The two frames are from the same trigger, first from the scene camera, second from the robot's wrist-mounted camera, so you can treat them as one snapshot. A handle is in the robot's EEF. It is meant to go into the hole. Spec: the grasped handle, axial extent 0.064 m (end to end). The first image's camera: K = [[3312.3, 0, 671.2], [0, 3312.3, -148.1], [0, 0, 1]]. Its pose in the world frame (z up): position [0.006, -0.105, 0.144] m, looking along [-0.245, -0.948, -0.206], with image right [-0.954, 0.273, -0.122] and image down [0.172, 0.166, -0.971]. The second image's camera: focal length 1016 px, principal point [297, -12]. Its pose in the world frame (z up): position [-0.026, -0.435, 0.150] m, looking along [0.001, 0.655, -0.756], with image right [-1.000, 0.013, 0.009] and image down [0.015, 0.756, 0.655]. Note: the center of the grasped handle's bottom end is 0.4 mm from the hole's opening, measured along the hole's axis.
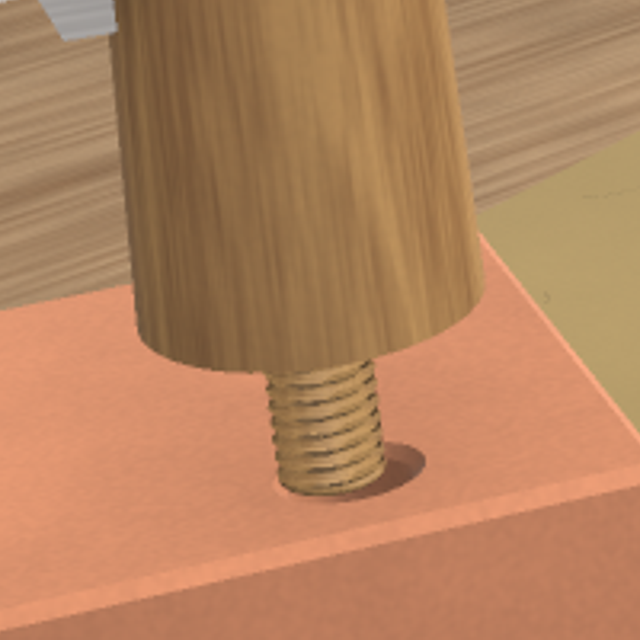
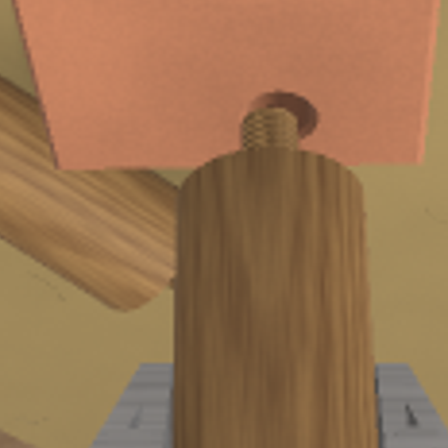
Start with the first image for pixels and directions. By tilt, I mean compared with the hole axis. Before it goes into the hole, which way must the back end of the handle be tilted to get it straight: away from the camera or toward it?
The back end must be tilted 3° away from the camera.
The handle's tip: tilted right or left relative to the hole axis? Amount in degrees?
left, 2°
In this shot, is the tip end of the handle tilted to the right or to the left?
It's tilted to the left.
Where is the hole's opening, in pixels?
[349, 472]
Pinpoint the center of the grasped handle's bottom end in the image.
[332, 473]
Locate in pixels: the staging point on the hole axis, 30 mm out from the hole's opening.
[288, 70]
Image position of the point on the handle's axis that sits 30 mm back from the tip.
[284, 75]
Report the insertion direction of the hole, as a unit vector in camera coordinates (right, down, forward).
[0.12, 0.97, 0.21]
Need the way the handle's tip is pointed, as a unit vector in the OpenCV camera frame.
[0.08, 0.96, 0.26]
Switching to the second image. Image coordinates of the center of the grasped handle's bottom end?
[269, 123]
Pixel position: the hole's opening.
[279, 118]
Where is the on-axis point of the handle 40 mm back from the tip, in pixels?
[274, 409]
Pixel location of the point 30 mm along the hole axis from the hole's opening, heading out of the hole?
[277, 311]
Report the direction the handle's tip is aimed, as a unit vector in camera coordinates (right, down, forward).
[-0.03, -0.70, 0.72]
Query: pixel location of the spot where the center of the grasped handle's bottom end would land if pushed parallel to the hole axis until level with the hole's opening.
[269, 121]
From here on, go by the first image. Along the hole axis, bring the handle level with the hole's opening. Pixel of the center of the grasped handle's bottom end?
[333, 478]
